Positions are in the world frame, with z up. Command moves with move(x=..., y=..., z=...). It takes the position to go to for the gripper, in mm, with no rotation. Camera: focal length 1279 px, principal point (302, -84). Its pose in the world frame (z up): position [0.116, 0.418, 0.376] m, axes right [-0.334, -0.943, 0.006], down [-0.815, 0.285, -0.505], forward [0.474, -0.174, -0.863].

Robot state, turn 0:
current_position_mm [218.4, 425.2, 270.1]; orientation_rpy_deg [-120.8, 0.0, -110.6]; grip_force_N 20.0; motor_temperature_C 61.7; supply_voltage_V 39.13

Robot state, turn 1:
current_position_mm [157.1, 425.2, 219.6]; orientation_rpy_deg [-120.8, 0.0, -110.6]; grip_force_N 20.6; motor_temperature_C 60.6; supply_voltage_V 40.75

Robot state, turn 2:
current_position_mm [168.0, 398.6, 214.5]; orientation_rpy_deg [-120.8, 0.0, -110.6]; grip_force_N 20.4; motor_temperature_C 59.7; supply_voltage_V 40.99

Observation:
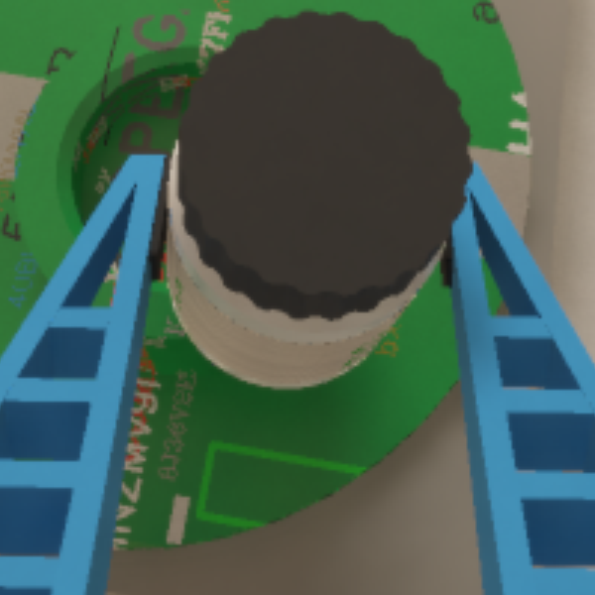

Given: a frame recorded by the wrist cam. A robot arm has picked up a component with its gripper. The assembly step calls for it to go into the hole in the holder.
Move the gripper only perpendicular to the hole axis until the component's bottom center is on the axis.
move(x=188.5, y=407.4, z=214.5)
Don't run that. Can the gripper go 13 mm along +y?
move(x=168.0, y=411.6, z=214.5)
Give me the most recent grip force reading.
20.4 N
